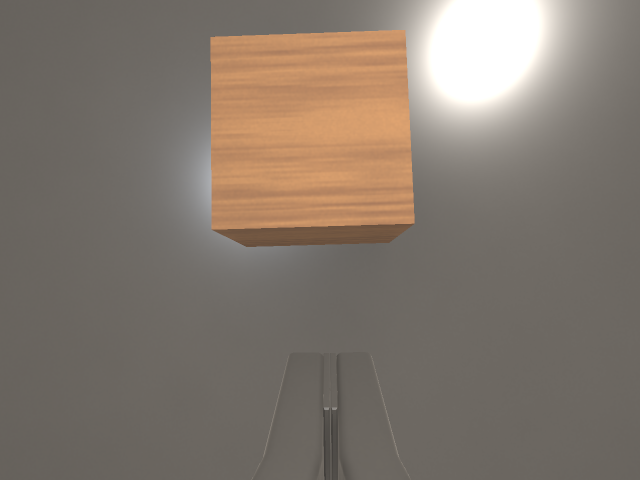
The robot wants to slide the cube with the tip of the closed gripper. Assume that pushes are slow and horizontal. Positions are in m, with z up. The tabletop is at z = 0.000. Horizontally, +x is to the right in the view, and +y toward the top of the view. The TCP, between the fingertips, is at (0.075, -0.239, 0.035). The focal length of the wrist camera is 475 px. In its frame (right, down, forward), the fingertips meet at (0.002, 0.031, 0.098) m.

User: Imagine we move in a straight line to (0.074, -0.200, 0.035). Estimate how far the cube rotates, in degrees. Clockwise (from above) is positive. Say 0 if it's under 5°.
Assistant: 0
